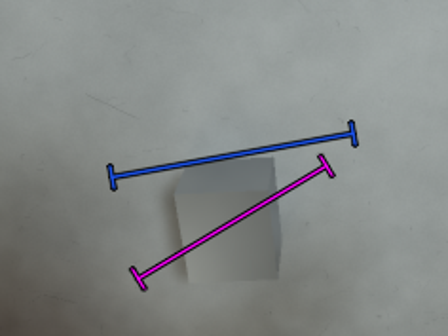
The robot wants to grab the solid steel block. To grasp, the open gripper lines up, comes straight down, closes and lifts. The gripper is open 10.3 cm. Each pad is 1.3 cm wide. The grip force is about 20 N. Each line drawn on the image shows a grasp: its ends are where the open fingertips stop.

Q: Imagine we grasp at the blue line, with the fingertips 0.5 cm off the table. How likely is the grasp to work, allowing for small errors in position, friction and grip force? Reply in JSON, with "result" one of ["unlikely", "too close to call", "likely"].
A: {"result": "unlikely"}
